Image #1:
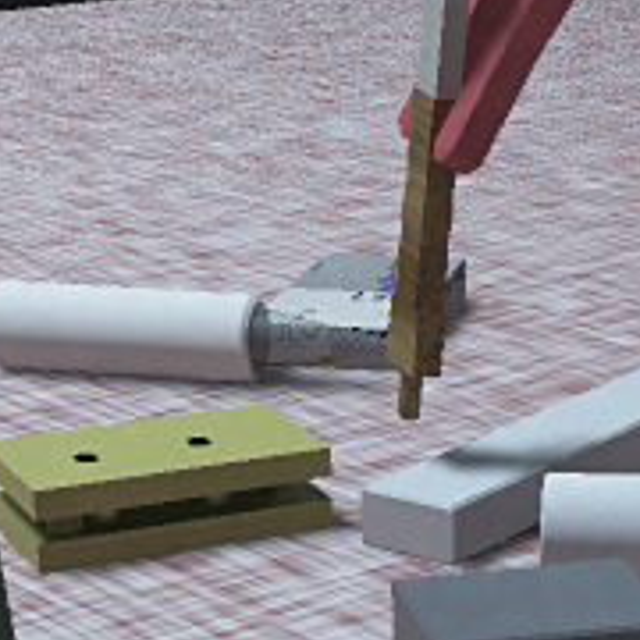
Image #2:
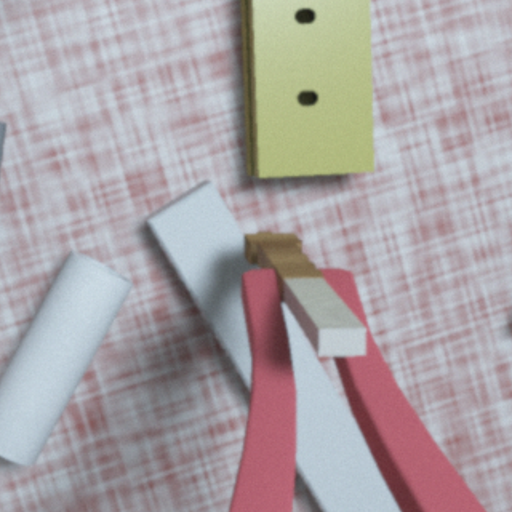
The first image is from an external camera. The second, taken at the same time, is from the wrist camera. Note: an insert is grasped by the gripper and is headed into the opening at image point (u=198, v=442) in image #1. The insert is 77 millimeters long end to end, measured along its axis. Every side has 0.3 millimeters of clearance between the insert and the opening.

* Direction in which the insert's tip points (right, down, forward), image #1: [-0.11, 0.89, 0.44]
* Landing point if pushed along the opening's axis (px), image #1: (408, 436)
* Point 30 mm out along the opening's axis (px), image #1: (188, 236)
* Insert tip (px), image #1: (408, 416)
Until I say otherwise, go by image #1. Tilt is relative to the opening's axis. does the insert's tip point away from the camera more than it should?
yes
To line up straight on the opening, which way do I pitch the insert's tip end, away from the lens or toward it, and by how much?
Toward the lens, 3°
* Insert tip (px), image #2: (263, 237)
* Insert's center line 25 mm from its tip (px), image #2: (282, 262)
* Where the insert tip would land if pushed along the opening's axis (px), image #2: (260, 235)
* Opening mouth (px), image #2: (307, 98)
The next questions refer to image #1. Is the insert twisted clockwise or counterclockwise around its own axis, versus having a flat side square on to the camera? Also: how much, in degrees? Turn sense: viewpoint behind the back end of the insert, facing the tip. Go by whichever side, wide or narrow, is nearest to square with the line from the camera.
Hard to tell from this view: somewhere between 14 degrees counterclockwise and 73 degrees counterclockwise. I'd look again from closer, or from another side.
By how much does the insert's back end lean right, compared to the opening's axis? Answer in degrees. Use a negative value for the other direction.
6
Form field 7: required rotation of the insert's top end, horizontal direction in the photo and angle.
Left, 6°
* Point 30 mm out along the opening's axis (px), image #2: (351, 93)
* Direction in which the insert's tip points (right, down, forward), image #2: [-0.03, -0.16, 0.99]
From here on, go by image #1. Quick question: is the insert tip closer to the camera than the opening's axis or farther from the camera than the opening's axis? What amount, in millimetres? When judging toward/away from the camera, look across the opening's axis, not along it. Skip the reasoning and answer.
0.3 mm farther
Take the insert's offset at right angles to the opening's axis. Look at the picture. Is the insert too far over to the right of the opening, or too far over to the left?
right
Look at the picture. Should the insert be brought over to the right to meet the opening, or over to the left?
left
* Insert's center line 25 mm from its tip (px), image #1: (423, 248)
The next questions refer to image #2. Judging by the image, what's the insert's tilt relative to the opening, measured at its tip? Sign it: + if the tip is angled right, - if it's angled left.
5°
